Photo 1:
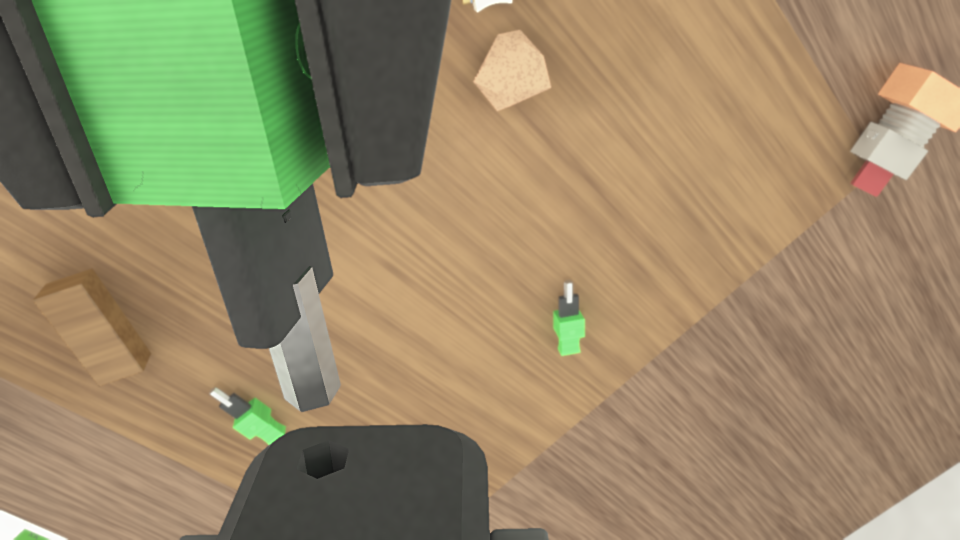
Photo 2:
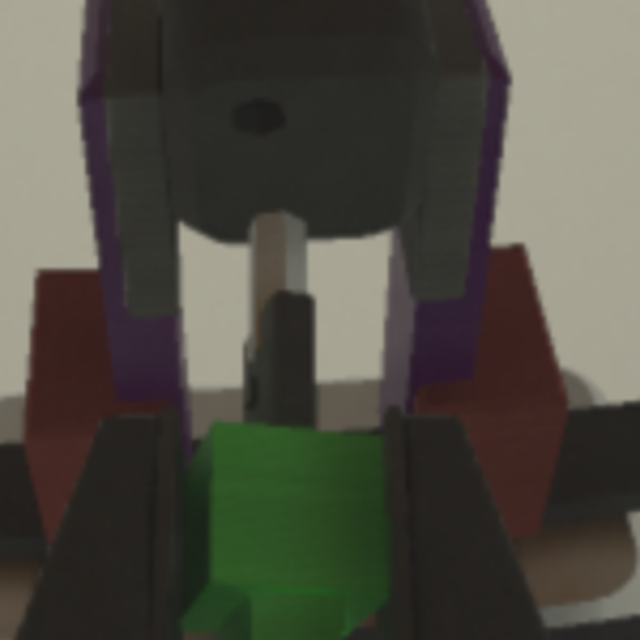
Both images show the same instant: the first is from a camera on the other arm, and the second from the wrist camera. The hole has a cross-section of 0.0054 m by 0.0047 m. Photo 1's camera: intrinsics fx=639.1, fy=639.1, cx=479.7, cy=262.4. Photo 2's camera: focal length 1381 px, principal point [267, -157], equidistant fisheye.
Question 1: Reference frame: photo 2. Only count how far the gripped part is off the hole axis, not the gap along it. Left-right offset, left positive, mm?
-1 mm
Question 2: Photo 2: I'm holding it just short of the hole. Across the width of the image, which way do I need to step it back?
To the left.
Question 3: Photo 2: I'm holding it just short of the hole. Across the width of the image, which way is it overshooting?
To the right.
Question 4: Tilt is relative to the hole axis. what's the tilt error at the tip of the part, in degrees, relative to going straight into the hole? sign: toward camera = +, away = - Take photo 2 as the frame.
+4°
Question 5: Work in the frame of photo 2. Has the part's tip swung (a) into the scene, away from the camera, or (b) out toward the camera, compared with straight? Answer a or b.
b
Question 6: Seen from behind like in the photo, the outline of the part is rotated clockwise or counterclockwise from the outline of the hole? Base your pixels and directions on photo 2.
clockwise
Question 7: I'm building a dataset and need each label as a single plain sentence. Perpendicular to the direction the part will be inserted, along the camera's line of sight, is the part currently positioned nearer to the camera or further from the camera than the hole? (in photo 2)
It is positioned further from the camera.
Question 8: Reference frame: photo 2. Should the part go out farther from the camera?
No
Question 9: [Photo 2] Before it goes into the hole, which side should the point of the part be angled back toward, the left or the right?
It should be angled back toward the left.
